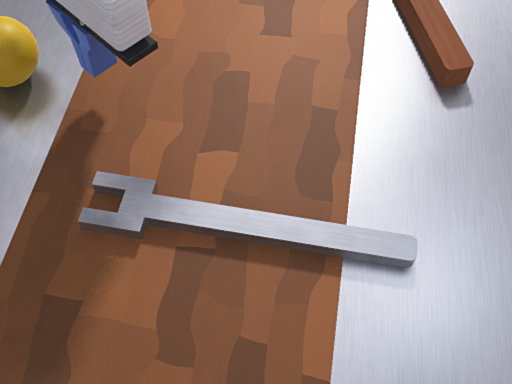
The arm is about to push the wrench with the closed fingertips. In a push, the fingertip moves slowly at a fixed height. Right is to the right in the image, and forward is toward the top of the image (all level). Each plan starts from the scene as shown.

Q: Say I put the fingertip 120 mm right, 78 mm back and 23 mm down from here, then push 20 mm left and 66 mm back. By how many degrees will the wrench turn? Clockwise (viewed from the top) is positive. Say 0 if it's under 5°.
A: 26

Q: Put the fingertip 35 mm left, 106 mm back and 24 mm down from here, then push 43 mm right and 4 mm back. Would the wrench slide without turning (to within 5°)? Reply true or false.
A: true
